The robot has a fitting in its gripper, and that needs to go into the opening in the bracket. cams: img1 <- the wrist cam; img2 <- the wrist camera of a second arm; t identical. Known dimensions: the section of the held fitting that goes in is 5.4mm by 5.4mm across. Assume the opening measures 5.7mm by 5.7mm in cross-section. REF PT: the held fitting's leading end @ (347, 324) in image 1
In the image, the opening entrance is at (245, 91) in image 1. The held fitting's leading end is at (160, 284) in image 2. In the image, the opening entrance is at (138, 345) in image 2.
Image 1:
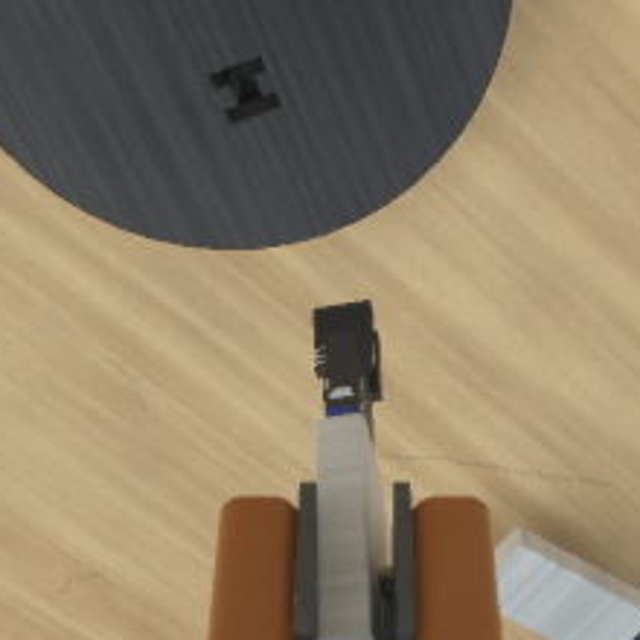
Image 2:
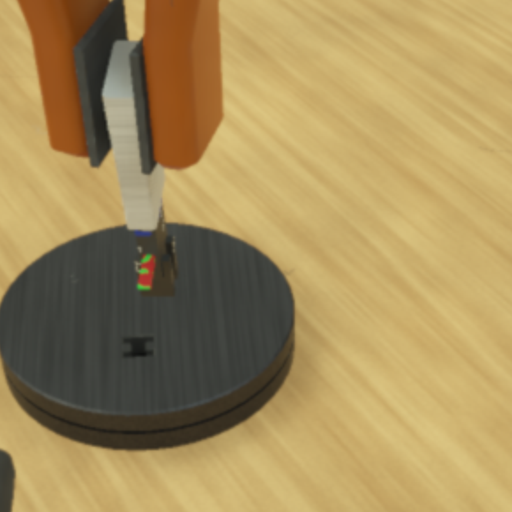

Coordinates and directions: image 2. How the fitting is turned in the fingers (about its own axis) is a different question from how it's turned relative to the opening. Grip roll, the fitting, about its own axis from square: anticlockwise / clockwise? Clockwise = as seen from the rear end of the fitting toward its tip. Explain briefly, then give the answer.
Across its tip, its midline runs from (143, 284) to (176, 285)
Square in the fingers, that would run from (144, 281) to (176, 287)
So it's rolled about 11° anticlockwise
=> Anticlockwise

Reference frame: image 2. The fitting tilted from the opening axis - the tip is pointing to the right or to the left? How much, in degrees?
Right, 3°

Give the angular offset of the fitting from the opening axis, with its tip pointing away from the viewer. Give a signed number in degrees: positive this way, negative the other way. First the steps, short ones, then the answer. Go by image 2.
Tip at (160, 284)
30 mm back along its center line: (135, 134)
If it were straight, that would be at (142, 114)
The difference has a component of 17.5 px toward the viewer
At about 3.73 px/mm, that's 17.5 / 3.73 = 4.7 mm
Its rear end leans asin(4.7 / 30) = 9° that way, so its tip points away from the viewer
=> 9

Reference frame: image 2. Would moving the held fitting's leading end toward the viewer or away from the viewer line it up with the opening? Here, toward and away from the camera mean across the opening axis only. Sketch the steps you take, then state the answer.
Image 2: tip at (160, 284), opening at (138, 345)
Image 1: tip at (347, 324), opening at (245, 91)
Let g be the gap along the axis, d the offset away from image 2's camera, and s the offset to the right in image 2
s ≈ 5.0 mm
In image 2 it looks 9.3 mm out along the axis: 0.76 g + 0.65 d - 0.01 s = 9.3
In image 1 it looks 19.3 mm out along the axis: 0.42 g - 0.76 d - 0.49 s = 19.3
Solving: g = 25.0 mm, d = -14.8 mm
=> Away

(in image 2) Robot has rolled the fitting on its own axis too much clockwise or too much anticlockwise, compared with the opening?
clockwise

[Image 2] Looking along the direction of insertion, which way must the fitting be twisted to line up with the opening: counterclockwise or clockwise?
counterclockwise

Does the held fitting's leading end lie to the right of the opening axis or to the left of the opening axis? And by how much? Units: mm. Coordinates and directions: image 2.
Right, 5.0 mm

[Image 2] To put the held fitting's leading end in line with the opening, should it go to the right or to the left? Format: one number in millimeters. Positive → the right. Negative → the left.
-5.0
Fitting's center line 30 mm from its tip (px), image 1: (353, 571)
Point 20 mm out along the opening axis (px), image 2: (127, 257)
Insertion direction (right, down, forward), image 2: [0.04, 0.66, 0.75]
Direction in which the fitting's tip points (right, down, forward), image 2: [0.06, 0.53, 0.84]
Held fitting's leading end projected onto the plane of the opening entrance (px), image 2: (171, 396)
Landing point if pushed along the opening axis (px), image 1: (348, 196)

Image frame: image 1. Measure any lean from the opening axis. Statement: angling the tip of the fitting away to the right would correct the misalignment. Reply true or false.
true

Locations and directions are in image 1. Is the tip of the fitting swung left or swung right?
It's swung left.
